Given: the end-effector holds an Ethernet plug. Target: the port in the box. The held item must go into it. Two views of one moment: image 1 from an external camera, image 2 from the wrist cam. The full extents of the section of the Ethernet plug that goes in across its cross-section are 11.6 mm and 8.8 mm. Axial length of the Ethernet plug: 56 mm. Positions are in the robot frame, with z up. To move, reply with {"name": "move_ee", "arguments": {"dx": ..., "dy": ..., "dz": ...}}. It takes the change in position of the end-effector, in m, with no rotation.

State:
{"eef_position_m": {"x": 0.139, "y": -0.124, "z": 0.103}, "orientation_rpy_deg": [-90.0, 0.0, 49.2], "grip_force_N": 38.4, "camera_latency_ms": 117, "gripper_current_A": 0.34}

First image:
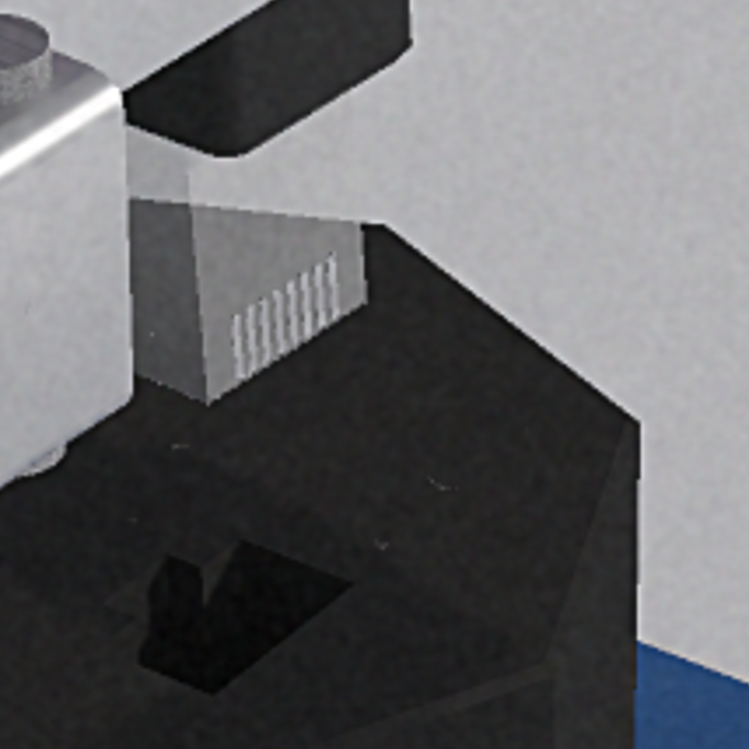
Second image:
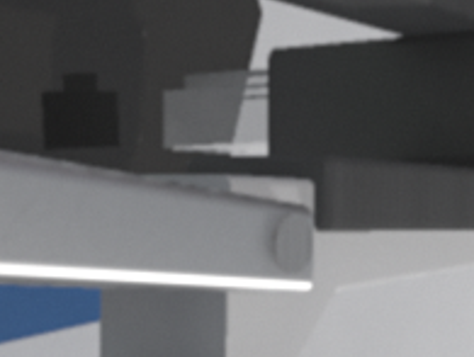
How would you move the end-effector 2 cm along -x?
{"name": "move_ee", "arguments": {"dx": -0.020, "dy": 0.000, "dz": 0.000}}
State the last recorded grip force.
38.4 N
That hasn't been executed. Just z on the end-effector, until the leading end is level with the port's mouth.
{"name": "move_ee", "arguments": {"dx": 0.000, "dy": 0.000, "dz": -0.017}}
